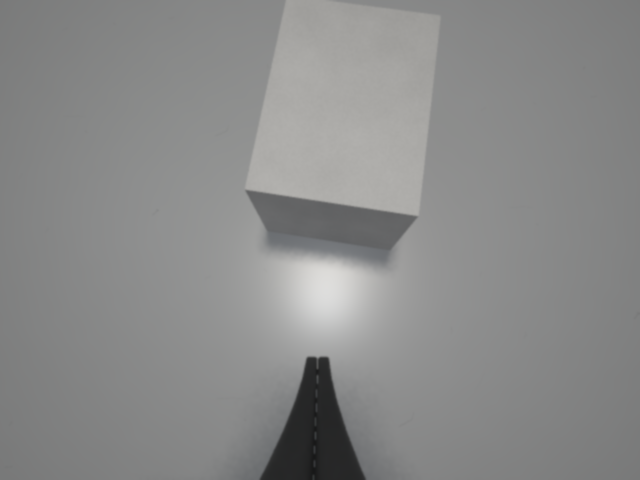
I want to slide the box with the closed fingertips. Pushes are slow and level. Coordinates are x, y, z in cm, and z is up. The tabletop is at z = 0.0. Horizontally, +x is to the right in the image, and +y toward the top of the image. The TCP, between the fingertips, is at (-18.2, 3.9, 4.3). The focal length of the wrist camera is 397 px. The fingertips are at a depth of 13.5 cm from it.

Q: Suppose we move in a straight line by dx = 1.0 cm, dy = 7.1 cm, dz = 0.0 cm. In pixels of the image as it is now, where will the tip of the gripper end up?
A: (344, 168)

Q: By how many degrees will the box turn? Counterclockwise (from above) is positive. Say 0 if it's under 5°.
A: 0
